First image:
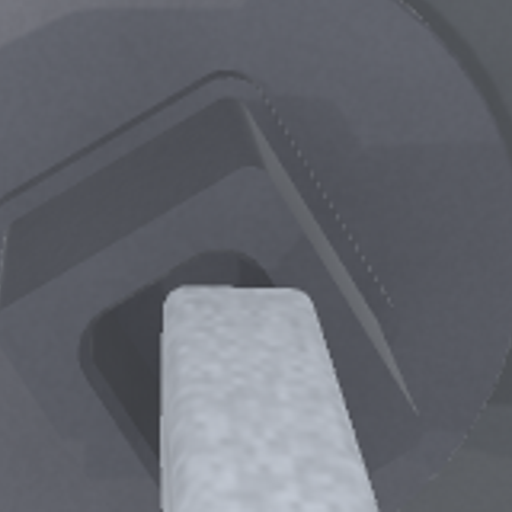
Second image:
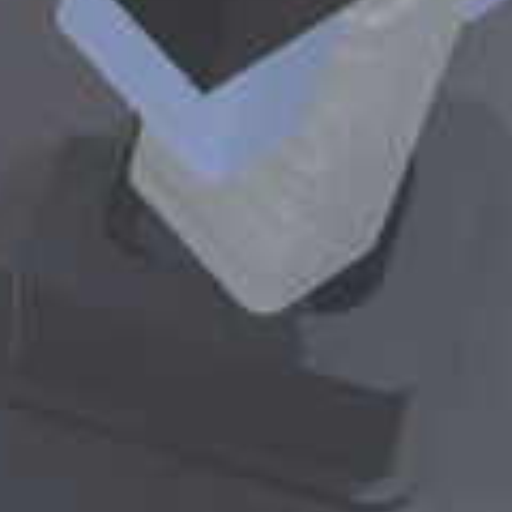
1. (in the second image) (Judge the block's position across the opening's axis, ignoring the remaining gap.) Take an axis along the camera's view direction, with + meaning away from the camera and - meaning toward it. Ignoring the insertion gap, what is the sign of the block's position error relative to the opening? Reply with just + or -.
-

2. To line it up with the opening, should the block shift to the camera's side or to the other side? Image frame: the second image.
the other side

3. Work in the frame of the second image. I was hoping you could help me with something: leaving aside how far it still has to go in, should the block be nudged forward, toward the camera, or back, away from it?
back

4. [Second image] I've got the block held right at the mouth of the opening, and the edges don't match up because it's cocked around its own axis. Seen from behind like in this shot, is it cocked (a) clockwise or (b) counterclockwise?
a

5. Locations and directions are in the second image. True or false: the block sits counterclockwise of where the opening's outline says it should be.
False.

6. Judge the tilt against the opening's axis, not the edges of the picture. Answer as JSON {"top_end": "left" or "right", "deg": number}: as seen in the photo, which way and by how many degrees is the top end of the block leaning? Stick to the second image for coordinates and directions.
{"top_end": "right", "deg": 6}

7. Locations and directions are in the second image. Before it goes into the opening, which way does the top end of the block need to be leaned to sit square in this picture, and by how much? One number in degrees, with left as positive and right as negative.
6°
